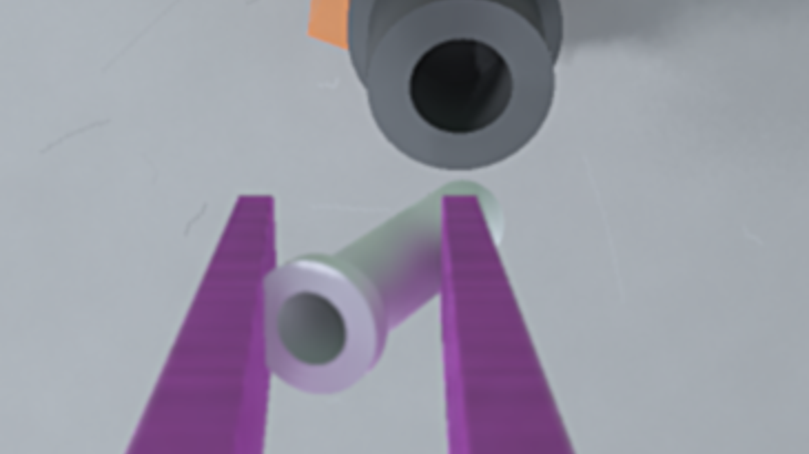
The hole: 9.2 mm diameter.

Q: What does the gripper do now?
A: Tilt the grasped spacer's tail end 22 degrees to the right and 16 degrees away from the viewer, pivoting on its tip. Shift the grasped spacer 1 mm to the right and 6 mm toward the viewer. Then push it straight in.
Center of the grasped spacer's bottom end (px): (465, 220)
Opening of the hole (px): (460, 86)
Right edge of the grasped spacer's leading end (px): (504, 219)
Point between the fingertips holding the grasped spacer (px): (358, 244)
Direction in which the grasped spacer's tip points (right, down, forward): [0.40, -0.27, 0.88]
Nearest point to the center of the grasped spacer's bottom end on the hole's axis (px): (468, 151)
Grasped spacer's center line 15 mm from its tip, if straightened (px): (474, 317)
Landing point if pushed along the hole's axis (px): (458, 152)
